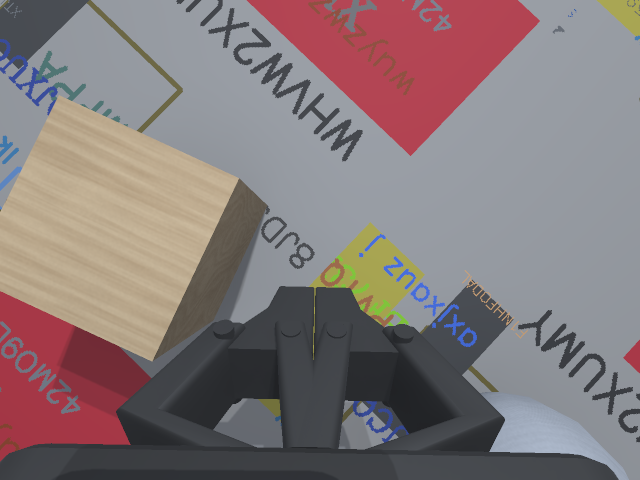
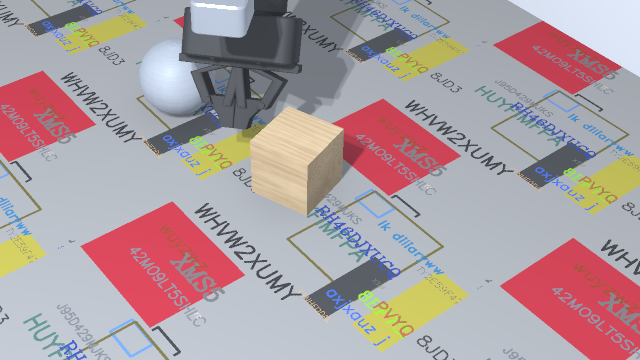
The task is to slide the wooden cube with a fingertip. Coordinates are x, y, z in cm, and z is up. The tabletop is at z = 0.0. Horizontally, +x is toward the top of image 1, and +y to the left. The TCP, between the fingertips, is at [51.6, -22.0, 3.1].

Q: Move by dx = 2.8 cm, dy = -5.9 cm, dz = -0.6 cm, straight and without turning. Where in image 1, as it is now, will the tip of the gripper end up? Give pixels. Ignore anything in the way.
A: [502, 217]

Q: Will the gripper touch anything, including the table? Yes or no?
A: No
